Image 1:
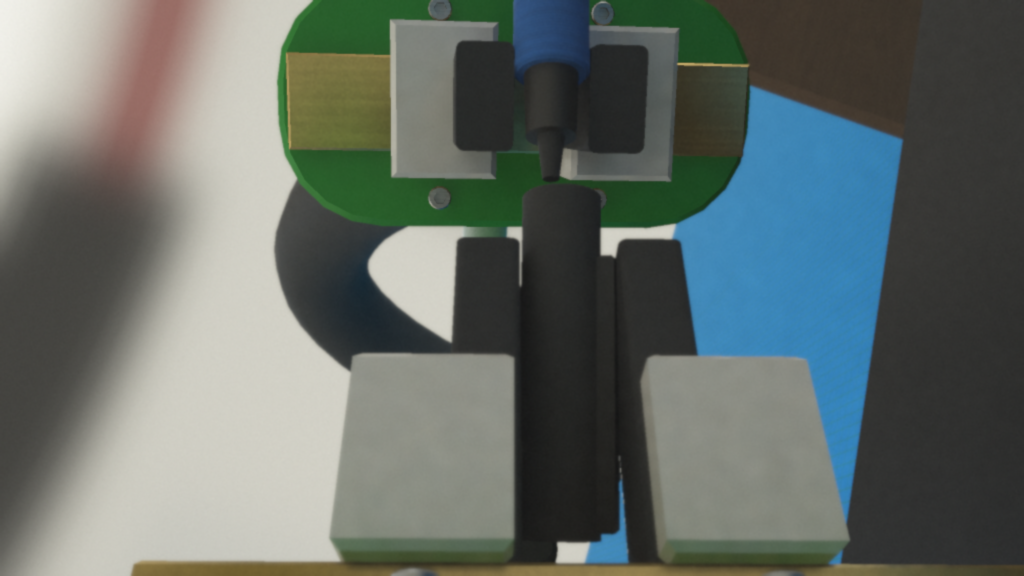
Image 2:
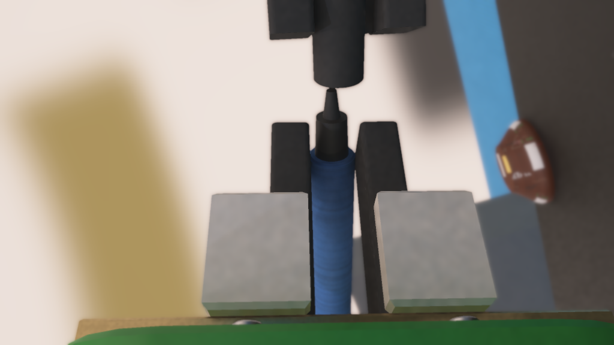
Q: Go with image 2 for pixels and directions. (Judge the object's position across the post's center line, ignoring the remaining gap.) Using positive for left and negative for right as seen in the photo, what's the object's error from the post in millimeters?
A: -1.6 mm

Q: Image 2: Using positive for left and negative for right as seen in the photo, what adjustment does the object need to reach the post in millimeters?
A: +1.6 mm
